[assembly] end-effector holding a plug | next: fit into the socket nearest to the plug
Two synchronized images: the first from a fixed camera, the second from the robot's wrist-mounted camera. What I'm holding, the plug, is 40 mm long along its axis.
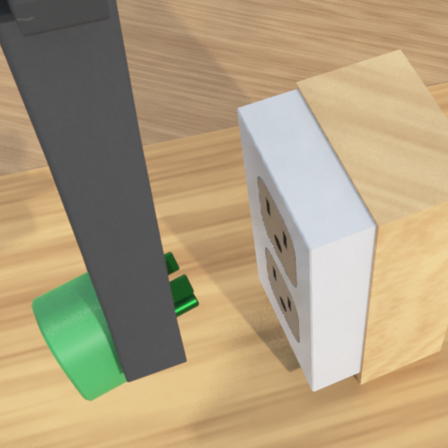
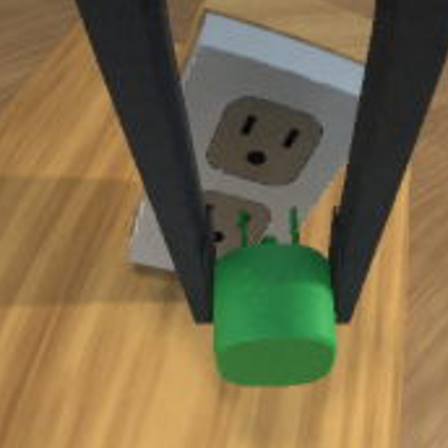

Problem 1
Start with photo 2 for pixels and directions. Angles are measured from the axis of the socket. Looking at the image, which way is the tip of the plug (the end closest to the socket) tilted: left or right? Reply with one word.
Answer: left
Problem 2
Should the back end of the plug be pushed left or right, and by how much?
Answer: Left, 5°
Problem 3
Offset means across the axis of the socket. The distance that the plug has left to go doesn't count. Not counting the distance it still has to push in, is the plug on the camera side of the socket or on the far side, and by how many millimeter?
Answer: On the far side, 4.4 mm.
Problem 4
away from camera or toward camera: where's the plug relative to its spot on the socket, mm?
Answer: away from camera, 4.4 mm
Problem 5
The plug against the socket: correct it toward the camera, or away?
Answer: toward the camera
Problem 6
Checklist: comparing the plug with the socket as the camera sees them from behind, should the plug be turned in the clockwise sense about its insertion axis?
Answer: Yes
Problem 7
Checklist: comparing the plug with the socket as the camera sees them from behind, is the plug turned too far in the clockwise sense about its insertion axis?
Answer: No
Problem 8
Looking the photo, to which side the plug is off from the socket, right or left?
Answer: Right
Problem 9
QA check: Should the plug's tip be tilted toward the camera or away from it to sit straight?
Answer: The tip should be tilted 6° away from the camera.
